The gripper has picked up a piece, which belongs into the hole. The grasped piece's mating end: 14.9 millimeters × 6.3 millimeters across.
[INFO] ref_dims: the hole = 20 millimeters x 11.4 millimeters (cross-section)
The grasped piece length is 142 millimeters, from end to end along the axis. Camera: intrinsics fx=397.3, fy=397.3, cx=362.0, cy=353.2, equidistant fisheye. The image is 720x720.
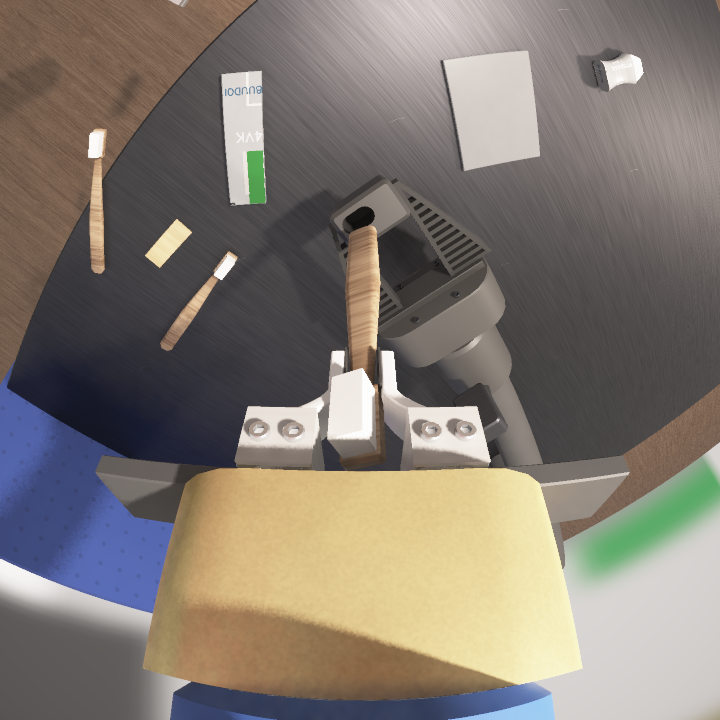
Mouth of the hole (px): (358, 220)
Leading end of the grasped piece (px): (362, 230)
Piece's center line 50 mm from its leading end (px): (362, 277)
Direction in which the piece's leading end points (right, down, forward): [0.00, -0.65, 0.76]
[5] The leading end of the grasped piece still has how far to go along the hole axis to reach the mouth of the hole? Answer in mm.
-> Hard to tell from nearly end-on: roughly 0 to 24 mm. A side view would help.
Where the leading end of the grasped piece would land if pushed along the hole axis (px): (361, 224)
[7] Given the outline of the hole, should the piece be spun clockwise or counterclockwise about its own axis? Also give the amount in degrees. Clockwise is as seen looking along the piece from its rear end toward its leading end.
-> Counterclockwise, 12.5°
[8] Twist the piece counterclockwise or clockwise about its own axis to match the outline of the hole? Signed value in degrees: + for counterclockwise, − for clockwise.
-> 12.5
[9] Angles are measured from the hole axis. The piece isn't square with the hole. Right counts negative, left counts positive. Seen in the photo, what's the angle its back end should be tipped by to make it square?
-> -2.2°
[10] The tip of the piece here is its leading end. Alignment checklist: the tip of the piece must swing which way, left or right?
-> left
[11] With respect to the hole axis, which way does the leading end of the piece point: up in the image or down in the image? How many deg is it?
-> Up, 10.8°
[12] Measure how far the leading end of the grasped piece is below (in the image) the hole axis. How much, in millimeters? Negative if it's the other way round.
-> 2.7
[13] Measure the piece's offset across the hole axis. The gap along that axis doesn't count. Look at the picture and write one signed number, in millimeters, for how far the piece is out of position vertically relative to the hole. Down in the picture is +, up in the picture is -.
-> +2.7 mm
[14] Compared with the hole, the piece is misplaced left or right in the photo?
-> Right
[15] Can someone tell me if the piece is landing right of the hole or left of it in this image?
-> It's landing right of it.
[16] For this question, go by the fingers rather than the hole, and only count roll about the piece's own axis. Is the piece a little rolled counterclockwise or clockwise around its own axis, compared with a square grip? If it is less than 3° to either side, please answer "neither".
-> Counterclockwise
